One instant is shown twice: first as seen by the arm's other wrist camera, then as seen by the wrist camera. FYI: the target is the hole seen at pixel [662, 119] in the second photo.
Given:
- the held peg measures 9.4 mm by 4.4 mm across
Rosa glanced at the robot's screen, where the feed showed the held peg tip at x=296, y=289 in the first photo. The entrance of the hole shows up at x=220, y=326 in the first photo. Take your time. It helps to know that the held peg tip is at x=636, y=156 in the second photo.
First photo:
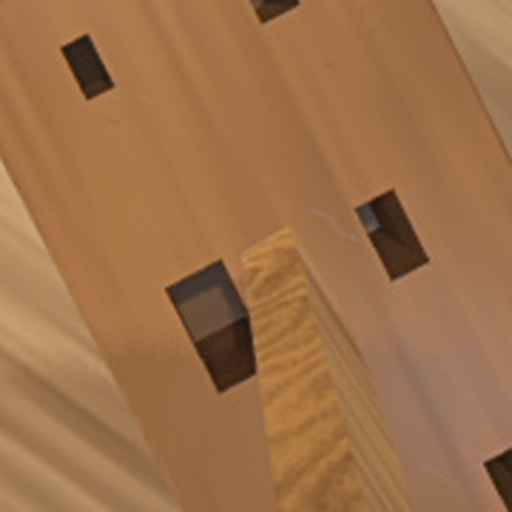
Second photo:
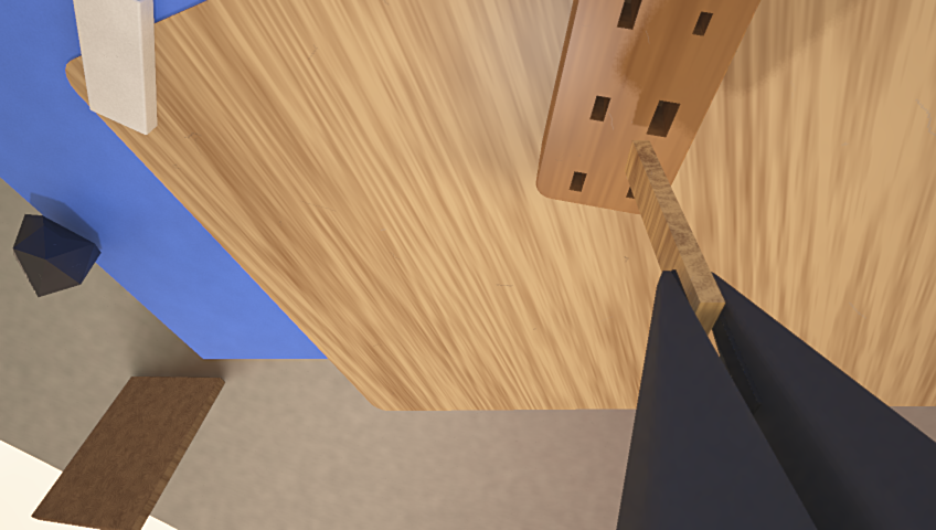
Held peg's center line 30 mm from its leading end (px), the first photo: x=345, y=486
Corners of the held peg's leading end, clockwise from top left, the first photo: x=241, y=253, x=289, y=225, x=351, y=324, x=303, y=352
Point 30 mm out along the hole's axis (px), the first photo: x=283, y=444
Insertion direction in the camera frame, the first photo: [-0.07, -0.01, 1.00]
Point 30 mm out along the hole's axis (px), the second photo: x=672, y=186
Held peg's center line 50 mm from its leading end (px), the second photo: x=693, y=294
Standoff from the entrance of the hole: 14.0 mm
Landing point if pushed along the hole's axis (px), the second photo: x=634, y=127
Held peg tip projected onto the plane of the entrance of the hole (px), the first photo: x=265, y=253
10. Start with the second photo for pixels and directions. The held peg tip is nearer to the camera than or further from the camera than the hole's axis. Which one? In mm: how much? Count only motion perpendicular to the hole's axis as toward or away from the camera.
Further, 0.9 mm
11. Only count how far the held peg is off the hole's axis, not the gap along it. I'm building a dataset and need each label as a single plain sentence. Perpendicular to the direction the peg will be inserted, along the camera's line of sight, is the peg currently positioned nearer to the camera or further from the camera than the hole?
It is positioned further from the camera.
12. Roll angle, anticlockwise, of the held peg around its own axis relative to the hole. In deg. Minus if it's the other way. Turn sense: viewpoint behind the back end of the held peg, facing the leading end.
5
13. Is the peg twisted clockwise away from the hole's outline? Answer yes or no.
No
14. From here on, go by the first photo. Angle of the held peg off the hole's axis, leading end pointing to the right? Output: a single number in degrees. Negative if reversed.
6
